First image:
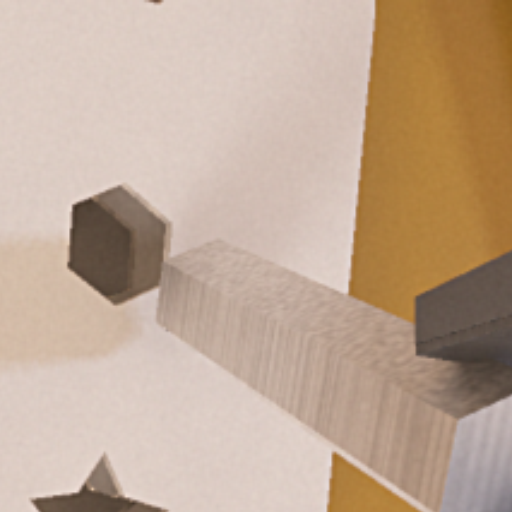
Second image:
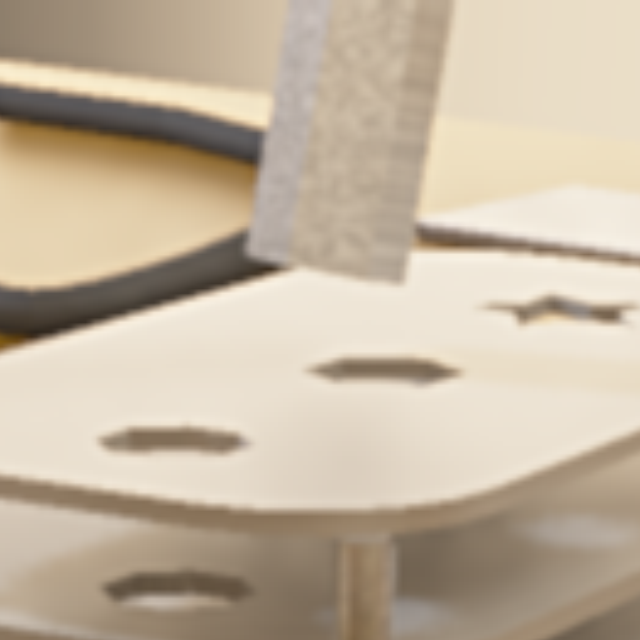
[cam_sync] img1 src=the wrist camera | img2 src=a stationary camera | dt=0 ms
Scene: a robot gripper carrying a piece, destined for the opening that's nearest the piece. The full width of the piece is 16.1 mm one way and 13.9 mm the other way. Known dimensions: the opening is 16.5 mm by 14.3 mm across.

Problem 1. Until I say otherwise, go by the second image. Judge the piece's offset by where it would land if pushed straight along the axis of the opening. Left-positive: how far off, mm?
6 mm
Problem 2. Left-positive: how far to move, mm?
-6 mm
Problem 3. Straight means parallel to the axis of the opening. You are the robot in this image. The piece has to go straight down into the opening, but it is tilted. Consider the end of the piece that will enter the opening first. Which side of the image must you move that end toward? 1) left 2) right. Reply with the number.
2
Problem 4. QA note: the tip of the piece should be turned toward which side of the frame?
Right
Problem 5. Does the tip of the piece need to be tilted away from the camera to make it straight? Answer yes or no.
yes
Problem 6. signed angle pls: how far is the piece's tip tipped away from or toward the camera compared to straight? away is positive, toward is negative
-7°
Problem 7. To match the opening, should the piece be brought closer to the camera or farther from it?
Closer
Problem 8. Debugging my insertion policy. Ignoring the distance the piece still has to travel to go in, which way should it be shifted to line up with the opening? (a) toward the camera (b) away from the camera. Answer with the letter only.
a
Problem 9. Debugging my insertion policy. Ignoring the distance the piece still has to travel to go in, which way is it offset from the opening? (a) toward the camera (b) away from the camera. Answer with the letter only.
b
